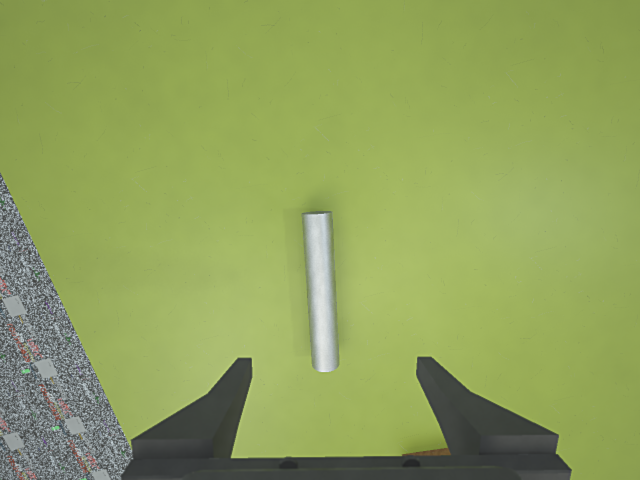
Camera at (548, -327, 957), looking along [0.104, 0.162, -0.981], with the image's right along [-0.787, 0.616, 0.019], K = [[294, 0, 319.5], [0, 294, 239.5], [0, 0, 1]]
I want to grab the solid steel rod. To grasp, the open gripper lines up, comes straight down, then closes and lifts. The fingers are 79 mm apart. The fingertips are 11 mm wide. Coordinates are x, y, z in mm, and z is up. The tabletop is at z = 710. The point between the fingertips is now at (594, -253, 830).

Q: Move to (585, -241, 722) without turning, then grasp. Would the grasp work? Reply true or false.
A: true

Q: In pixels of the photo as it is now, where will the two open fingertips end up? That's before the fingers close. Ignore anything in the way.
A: (296, 291) and (390, 291)

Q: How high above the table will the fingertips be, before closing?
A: 12 mm
